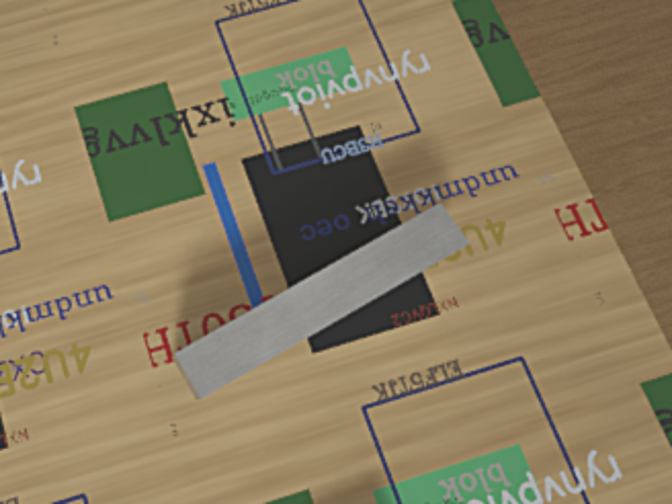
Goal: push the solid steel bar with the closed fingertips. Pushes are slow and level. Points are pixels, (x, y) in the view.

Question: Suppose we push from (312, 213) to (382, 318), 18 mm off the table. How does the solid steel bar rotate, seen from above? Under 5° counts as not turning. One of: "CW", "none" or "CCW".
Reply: CW
